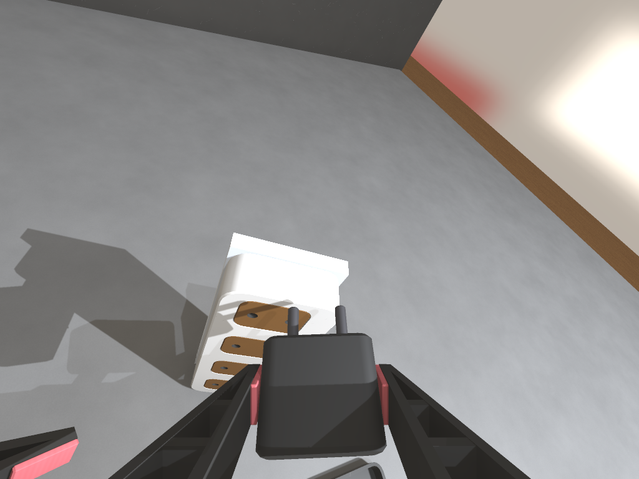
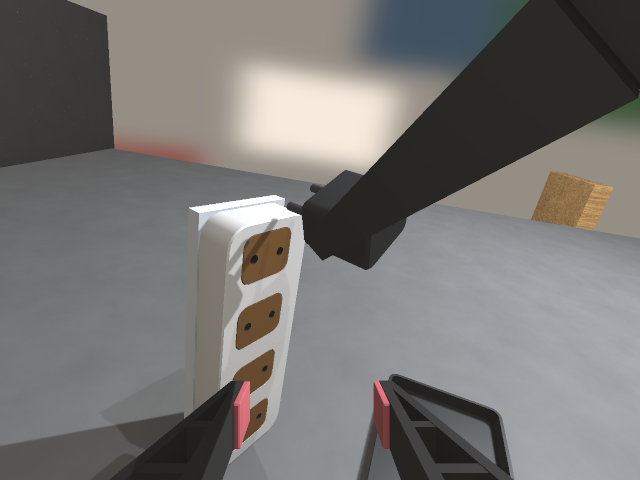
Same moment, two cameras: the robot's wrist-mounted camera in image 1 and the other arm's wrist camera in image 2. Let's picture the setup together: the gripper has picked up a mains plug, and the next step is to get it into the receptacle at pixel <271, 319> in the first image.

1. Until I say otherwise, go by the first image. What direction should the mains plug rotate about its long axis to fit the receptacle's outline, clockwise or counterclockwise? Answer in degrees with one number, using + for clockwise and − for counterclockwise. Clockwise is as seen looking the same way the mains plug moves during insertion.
+22

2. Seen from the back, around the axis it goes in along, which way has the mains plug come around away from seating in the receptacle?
Counterclockwise

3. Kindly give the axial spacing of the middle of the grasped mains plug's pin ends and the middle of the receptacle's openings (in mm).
8 mm

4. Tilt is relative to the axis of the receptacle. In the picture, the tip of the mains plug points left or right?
left

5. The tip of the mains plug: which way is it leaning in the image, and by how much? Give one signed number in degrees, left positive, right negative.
2°

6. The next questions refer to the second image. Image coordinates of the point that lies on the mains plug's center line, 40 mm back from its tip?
(370, 222)

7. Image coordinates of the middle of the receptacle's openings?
(267, 255)

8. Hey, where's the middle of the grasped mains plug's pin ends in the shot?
(300, 196)

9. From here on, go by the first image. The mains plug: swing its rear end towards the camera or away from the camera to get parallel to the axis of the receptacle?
Towards

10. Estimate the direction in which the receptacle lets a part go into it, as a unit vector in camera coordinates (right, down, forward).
[0.00, -0.76, 0.65]

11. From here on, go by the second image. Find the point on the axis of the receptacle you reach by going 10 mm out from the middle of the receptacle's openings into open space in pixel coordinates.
(281, 262)

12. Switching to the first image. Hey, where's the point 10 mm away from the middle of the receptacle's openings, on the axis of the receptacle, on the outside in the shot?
(269, 338)

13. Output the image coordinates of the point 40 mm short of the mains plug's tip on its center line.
(320, 420)

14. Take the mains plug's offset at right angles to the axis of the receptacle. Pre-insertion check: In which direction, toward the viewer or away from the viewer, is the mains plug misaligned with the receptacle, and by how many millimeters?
Toward the viewer, 29 mm

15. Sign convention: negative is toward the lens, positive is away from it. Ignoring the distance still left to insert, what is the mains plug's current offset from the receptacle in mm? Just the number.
-29

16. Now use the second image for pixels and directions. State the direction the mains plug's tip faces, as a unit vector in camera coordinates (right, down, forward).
[-0.80, -0.35, 0.48]

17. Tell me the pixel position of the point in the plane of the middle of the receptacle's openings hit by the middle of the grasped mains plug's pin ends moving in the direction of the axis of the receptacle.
(288, 191)

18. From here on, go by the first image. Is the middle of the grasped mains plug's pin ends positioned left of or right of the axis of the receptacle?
Right

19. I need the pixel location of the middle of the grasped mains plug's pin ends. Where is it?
(316, 307)

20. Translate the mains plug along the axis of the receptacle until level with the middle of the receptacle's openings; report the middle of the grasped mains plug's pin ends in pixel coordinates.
(316, 290)

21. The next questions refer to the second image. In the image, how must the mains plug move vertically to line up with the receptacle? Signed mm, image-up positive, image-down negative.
-35 mm

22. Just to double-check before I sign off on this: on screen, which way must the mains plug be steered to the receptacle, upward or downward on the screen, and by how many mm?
Downward, 35 mm
